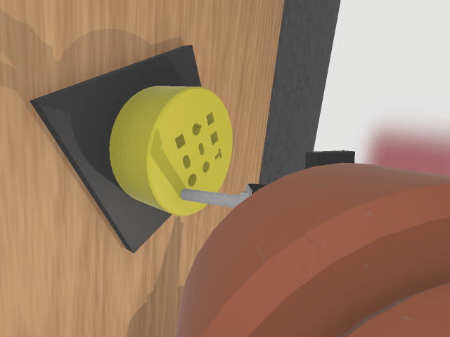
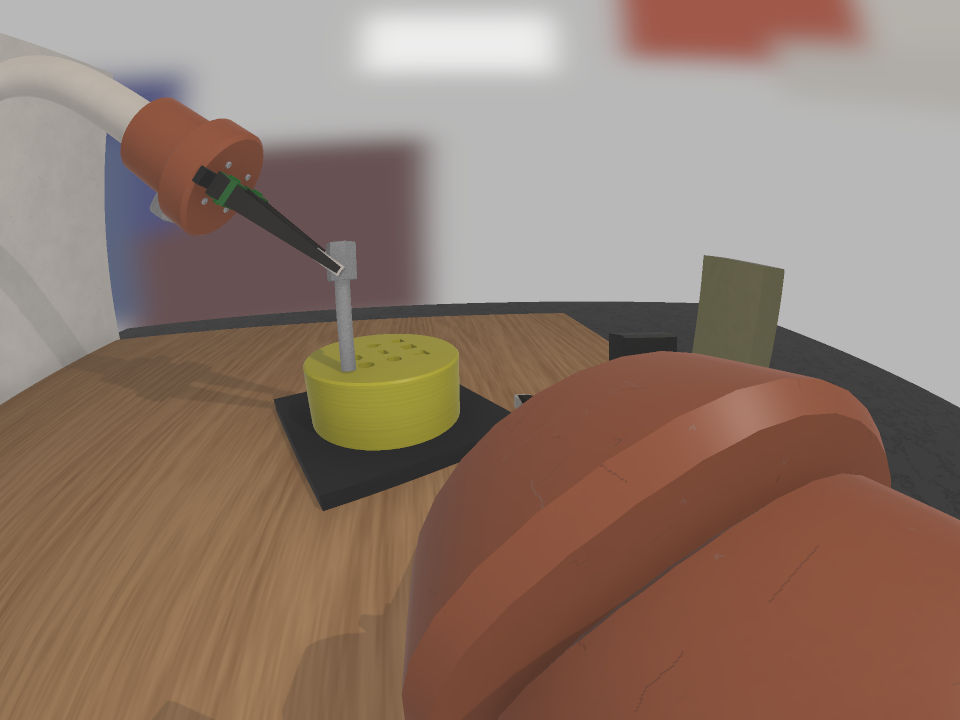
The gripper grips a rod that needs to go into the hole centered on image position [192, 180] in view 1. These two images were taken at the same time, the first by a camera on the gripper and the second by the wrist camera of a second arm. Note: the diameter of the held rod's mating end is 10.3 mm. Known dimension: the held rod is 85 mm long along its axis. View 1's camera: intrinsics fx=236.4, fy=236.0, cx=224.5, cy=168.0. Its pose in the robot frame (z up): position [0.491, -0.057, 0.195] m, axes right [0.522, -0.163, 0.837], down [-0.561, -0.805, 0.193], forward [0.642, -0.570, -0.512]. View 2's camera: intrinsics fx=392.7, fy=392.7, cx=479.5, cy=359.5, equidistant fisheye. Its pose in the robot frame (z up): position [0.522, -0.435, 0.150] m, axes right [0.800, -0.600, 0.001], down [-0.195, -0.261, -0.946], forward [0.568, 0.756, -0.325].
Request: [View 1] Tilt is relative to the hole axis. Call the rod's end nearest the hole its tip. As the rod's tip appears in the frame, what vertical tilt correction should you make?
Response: Tip tilted up
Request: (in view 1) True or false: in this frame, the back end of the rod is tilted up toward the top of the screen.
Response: True
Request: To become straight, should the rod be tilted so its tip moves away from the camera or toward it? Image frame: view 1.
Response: It should be tilted so its tip moves toward the camera.
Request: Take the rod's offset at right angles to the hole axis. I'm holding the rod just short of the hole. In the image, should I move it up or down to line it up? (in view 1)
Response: up
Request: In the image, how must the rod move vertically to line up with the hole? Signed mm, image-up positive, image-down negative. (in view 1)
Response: +14.3 mm
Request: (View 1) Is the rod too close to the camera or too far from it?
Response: Too close
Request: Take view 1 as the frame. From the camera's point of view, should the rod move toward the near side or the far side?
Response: Toward the far side.
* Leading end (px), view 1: [184, 194]
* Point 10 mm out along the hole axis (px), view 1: [200, 182]
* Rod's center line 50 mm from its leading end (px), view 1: [232, 201]
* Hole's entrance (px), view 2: [366, 364]
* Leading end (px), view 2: [348, 369]
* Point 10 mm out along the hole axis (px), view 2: [364, 351]
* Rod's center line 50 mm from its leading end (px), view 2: [342, 295]
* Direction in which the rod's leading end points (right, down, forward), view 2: [0.04, 0.98, 0.18]
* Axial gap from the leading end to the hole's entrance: 0.9 mm
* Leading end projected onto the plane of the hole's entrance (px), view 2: [348, 371]
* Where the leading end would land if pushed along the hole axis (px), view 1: [183, 194]
